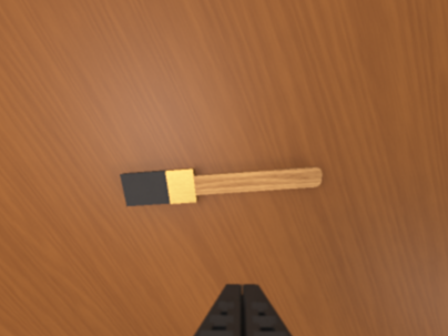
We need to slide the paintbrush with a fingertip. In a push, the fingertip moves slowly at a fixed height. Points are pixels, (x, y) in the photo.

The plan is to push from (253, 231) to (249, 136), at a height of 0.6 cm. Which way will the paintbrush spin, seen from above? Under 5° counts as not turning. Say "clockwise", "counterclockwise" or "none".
counterclockwise

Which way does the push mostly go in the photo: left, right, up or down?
up
